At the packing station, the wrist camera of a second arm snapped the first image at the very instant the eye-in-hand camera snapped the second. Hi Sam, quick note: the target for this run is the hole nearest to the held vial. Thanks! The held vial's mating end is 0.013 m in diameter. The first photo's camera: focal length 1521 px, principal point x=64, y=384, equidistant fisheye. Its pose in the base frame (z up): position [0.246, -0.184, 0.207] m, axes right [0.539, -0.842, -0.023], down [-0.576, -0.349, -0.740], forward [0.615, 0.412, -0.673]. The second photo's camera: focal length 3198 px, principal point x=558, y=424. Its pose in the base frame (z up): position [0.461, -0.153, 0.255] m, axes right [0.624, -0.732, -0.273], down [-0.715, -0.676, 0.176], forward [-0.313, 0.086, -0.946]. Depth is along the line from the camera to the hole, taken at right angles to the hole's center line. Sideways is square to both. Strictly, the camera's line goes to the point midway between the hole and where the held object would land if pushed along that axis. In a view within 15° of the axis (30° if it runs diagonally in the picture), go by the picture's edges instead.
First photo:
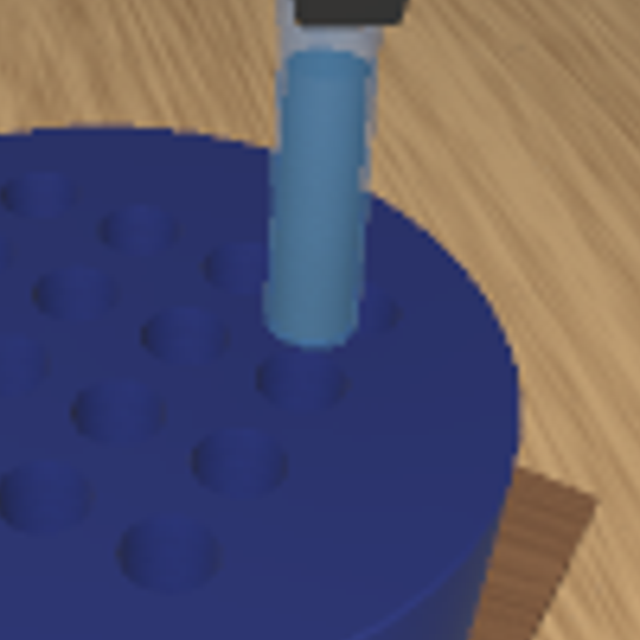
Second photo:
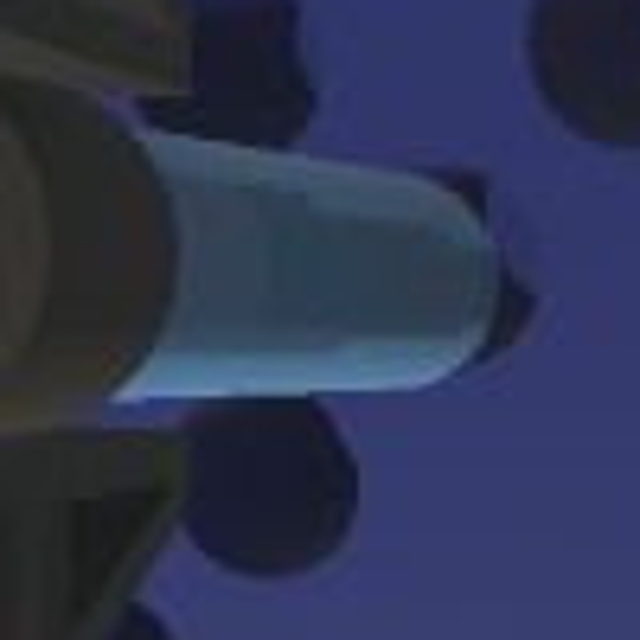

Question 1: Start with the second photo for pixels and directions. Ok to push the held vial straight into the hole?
No. Swing the held vial's tail end 8° toward the bottom of the picture and 5° to the far side, pivoting on its tip. Shift the held vial 0.7 mm to the far side. Then slide it straight in.
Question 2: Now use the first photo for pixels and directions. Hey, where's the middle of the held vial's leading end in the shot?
x=310, y=326
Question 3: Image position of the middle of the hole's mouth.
x=301, y=380
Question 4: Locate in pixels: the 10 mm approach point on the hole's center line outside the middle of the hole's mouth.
x=307, y=328
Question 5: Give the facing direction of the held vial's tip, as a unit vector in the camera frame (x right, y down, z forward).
[0.02, 0.84, 0.55]
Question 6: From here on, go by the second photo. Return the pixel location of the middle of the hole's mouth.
x=440, y=267
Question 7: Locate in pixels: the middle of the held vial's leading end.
x=401, y=282
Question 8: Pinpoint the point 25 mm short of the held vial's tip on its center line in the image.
x=262, y=273
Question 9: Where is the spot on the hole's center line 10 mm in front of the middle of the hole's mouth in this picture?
x=390, y=288
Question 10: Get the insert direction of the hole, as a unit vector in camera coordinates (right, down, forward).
[0.27, -0.18, 0.95]
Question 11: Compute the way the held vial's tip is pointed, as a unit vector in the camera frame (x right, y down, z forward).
[0.25, -0.02, 0.97]
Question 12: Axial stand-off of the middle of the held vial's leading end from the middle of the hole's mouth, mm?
9.9 mm
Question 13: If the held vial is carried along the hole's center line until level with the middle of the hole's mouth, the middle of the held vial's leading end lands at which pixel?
x=450, y=262
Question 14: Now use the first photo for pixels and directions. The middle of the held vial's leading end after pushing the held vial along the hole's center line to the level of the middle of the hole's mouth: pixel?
x=305, y=378
